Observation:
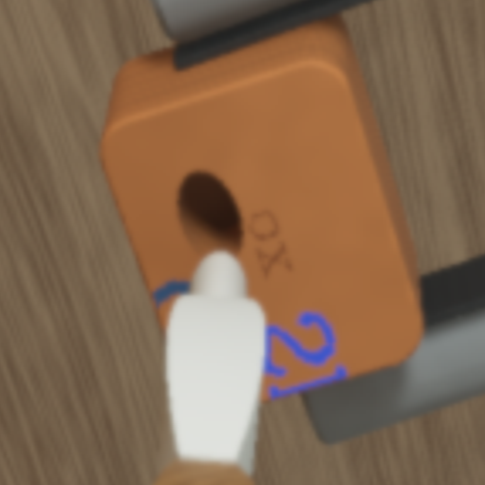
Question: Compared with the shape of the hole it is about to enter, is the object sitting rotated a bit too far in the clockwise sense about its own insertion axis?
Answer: Yes

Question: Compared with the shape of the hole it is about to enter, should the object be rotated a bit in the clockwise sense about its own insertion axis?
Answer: No

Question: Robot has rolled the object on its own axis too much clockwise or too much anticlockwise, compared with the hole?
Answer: clockwise

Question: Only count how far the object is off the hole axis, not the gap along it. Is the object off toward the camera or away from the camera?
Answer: away from the camera

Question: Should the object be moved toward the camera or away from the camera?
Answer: toward the camera

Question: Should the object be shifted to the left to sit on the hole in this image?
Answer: Yes

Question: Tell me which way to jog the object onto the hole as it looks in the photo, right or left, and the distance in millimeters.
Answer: Left, 1.2 millimeters
